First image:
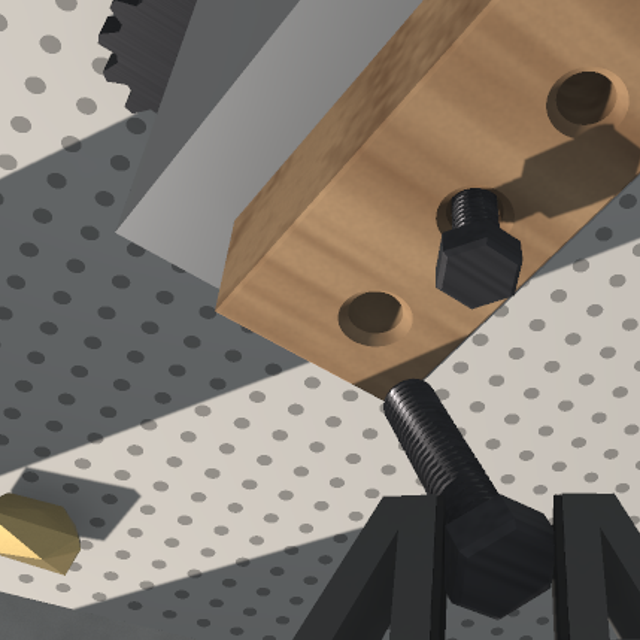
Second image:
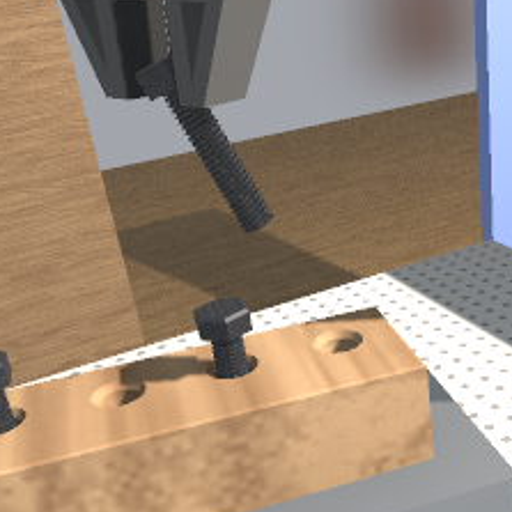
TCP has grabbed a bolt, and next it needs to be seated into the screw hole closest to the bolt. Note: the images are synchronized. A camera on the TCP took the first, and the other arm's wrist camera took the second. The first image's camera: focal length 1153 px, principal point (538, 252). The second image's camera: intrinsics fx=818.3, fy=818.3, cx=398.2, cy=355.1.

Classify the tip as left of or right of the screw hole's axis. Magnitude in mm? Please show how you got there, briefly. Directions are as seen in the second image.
Tip at (259, 224), screw hole at (337, 341)
Gap along the axis ≈ 27.0 mm
Pushed straight in, it lands at (282, 362)
Its miss has a component of 57.5 px left
Scale that way ≈ 5.3 px/mm
Offset = 57.5 / 5.3 = 10.8 mm
Answer: left, 10.8 mm
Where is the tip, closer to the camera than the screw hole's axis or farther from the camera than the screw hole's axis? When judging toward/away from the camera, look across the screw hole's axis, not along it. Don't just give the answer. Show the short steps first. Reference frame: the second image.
The second image: tip at (259, 224), screw hole at (337, 341)
The first image: tip at (408, 401), screw hole at (375, 318)
Let g be the gap along the axis, d the offset away from the second image's camera, and s the offset to the right in the second image
s ≈ -10.9 mm
In the second image it looks 21.5 mm out along the axis: 0.89 g + 0.45 d + 0.02 s = 21.5
In the first image it looks 3.9 mm across the axis (right is positive): 0.7 d - 0.71 s = 3.9
Solving: g = 27.2 mm, d = -5.5 mm
Answer: closer
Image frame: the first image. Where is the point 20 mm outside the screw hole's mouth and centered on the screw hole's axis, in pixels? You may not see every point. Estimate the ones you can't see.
(370, 428)
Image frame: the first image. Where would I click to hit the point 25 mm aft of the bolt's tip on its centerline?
(489, 541)
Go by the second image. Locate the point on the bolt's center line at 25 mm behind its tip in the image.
(177, 88)
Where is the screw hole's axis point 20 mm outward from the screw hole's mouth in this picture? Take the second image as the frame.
(325, 243)
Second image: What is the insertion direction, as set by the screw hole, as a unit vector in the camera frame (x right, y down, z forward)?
[0.08, 0.88, 0.48]
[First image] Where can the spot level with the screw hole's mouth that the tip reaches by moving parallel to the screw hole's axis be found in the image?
(410, 250)
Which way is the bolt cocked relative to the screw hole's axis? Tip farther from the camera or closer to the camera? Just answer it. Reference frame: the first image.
farther
